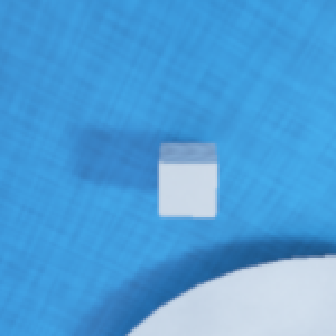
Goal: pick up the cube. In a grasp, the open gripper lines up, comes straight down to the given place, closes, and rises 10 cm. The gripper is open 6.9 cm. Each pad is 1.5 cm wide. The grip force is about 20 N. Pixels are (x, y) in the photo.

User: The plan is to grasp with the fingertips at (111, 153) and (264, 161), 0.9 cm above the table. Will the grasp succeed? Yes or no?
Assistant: Yes
